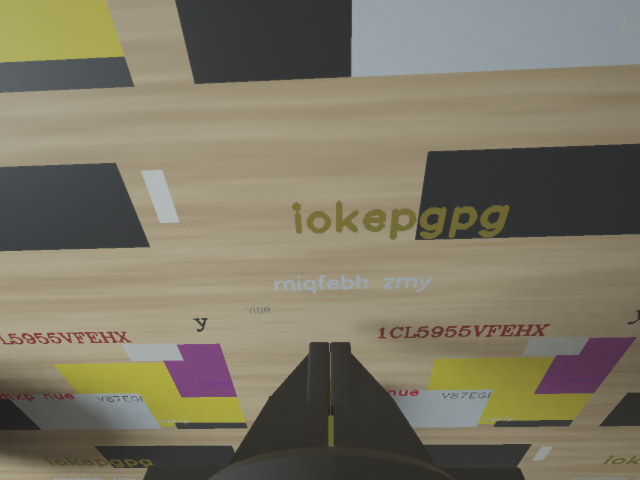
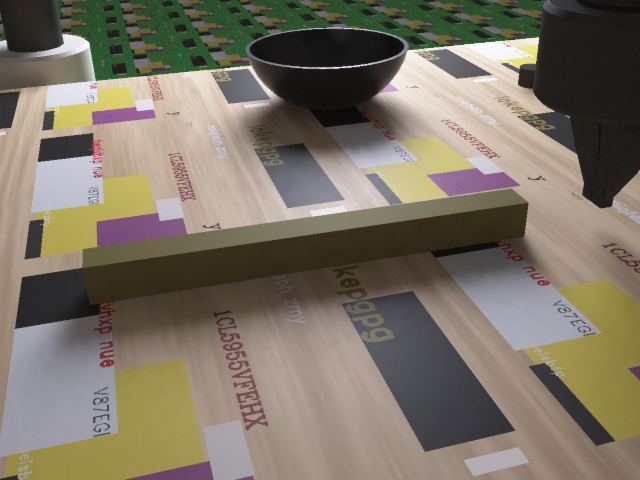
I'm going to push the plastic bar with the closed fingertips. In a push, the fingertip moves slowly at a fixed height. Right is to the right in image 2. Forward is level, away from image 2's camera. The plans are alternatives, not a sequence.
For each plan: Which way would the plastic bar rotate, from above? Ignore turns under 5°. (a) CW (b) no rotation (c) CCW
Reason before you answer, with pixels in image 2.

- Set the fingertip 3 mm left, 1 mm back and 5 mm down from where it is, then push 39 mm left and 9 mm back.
Center of mass: [316, 242]
Path: [588, 210] to [515, 220]
The line of the push goes through the center of mass.
That leaves almost no lever to turn it.
Answer: b

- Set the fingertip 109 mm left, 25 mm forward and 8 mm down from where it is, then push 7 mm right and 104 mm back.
Center of mass: [316, 242]
Path: [373, 198] to [406, 307]
Looking along the push, its line passes 34 mm left of the center of mass.
Pushing on the left turns it clockwise.
Answer: a

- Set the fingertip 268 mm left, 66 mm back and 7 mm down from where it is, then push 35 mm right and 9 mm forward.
Center of mass: [316, 242]
Path: [15, 296] to [101, 283]
The line of the push goes through the center of mass.
That leaves almost no lever to turn it.
Answer: b
